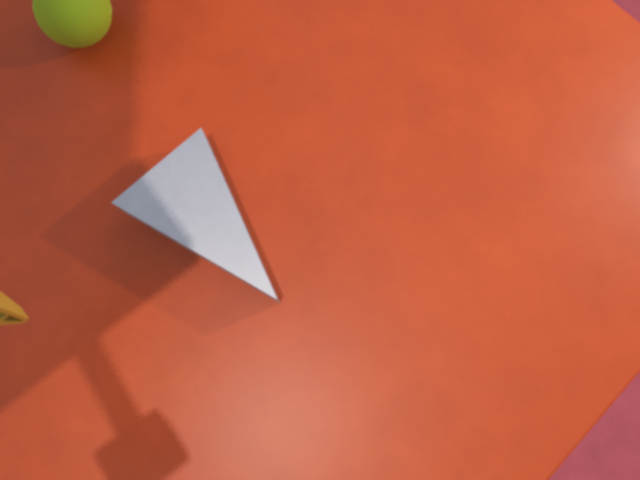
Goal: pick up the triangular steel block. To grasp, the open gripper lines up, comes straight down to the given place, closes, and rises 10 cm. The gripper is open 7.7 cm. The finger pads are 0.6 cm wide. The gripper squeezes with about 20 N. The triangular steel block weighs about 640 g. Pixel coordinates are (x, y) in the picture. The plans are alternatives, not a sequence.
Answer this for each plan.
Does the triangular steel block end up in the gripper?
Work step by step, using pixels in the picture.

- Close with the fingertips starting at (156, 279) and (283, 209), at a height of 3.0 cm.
Way in: clear.
Between the pads: nothing. They close 0.5 cm short of it.
Answer: No.

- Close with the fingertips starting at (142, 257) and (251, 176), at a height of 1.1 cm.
Way in: clear.
The fingers overlap it by 1.4 cm from their tips.
Width at the pads: 4.5 cm
Once gripped, the pads press on it about 20° from head-on.
Weight: about 640 g
Center of mass: (200, 213), 0.1 cm horizontally from the middle of where it's gripped
The pads can hold that.
Answer: Yes.

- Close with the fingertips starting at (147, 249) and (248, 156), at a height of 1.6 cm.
Way in: clear.
The fingers overlap it by 0.9 cm from their tips.
Width at the pads: 4.8 cm
Once gripped, the pads press on it about 20° from head-on.
Weight: about 640 g
Center of mass: (200, 213), 0.4 cm horizontally from the middle of where it's gripped
The pads can hold that.
Answer: Yes.

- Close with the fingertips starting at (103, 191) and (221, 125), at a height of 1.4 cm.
Way in: clear.
The fingers overlap it by 1.1 cm from their tips.
They meet a corner or a slope.
That's too steep for friction to hold.
Answer: No.

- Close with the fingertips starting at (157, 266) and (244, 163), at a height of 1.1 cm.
Way in: clear.
The fingers overlap it by 1.4 cm from their tips.
Width at the pads: 4.6 cm
Once gripped, the pads press on it about 20° from head-on.
Weight: about 640 g
Center of mass: (200, 213), 0.1 cm horizontally from the middle of where it's gripped
The pads can hold that.
Answer: Yes.

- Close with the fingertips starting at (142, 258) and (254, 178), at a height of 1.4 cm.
Way in: clear.
The fingers overlap it by 1.1 cm from their tips.
Width at the pads: 4.4 cm
Once gripped, the pads press on it about 20° from head-on.
Weight: about 640 g
Center of mass: (200, 213), 0.3 cm horizontally from the middle of where it's gripped
The pads can hold that.
Answer: Yes.

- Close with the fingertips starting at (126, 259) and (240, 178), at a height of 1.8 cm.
Way in: clear.
The fingers overlap it by 0.7 cm from their tips.
Width at the pads: 4.6 cm
Once gripped, the pads press on it about 20° from head-on.
Weight: about 640 g
Center of mass: (200, 213), 0.1 cm horizontally from the middle of where it's gripped
The pads can hold that.
Answer: Yes.
